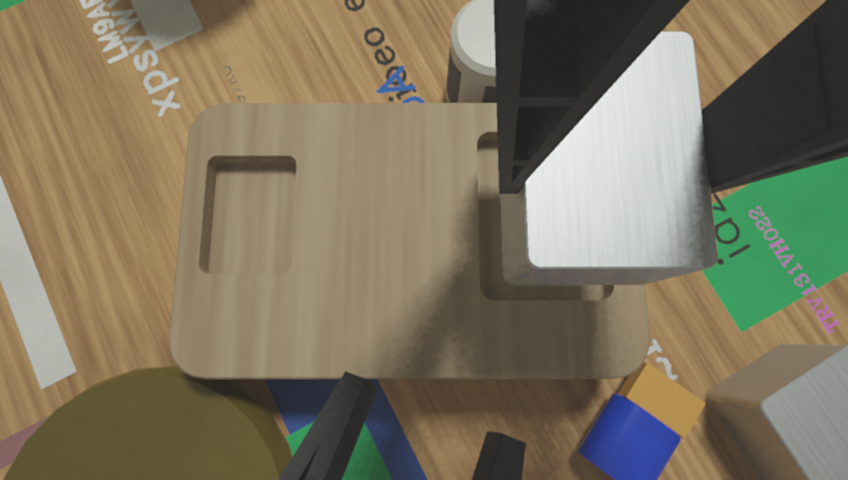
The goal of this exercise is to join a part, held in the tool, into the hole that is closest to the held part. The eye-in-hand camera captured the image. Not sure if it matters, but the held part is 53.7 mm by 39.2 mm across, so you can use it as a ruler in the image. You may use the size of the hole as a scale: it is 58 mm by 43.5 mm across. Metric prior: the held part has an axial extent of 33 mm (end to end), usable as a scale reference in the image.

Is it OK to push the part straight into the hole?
Yes. It's lined up and straight, so guide it straight in.
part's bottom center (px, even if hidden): (570, 188)
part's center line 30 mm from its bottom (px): (609, 148)
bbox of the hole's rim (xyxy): [476, 131, 615, 300]
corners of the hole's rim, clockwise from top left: (476, 131), (603, 131), (615, 300), (480, 300)
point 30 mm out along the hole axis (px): (569, 186)
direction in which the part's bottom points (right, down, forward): [0.00, 0.19, 0.98]
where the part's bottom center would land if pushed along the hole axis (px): (546, 213)
